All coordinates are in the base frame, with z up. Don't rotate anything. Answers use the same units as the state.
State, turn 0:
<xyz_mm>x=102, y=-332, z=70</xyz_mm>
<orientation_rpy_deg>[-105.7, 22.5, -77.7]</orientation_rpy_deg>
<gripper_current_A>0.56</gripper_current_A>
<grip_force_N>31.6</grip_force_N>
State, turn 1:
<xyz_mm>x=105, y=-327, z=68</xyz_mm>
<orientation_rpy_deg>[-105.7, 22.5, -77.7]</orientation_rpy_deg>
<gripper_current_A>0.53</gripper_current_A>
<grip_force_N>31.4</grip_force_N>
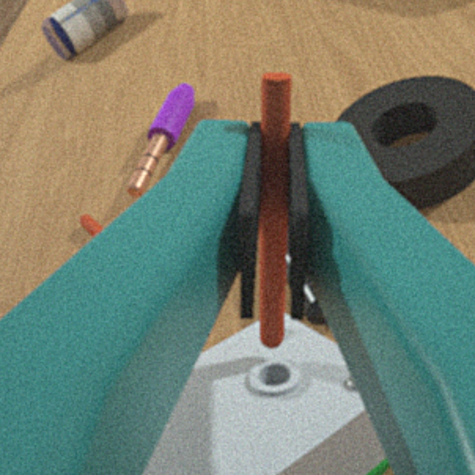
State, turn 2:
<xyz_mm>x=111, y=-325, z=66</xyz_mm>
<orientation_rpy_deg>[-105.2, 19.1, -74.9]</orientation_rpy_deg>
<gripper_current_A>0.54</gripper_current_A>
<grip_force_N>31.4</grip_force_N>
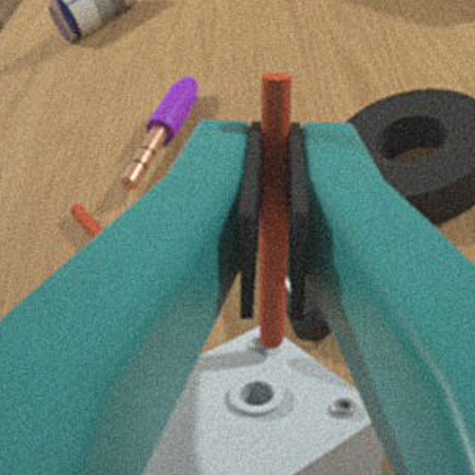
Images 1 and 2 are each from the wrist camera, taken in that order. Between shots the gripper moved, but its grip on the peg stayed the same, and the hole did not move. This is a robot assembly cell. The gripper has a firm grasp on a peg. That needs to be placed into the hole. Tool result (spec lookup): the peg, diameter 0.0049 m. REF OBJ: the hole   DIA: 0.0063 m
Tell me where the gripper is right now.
x=111, y=-325, z=66
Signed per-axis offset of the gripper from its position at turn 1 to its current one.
x=6, y=2, z=-2
